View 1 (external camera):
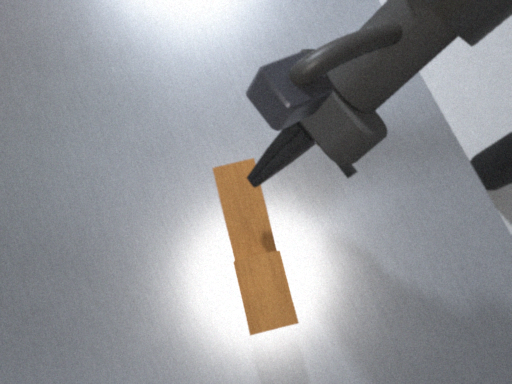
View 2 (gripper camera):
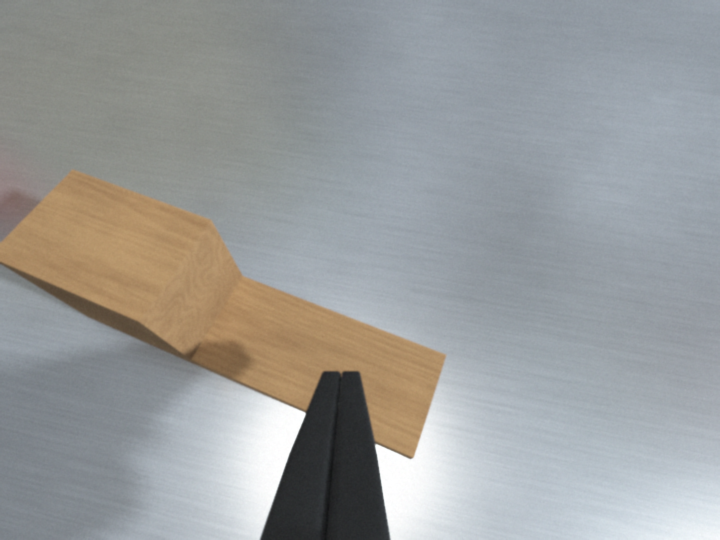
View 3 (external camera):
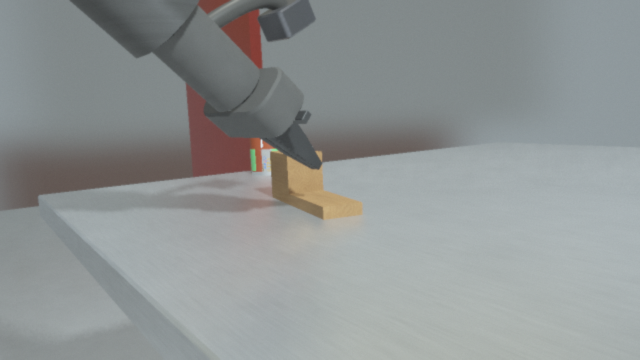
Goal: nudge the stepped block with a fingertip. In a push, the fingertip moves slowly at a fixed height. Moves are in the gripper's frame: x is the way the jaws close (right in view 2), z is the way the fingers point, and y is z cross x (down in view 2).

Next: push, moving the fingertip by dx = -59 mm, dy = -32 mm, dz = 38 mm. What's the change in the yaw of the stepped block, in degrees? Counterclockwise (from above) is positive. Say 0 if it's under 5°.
8
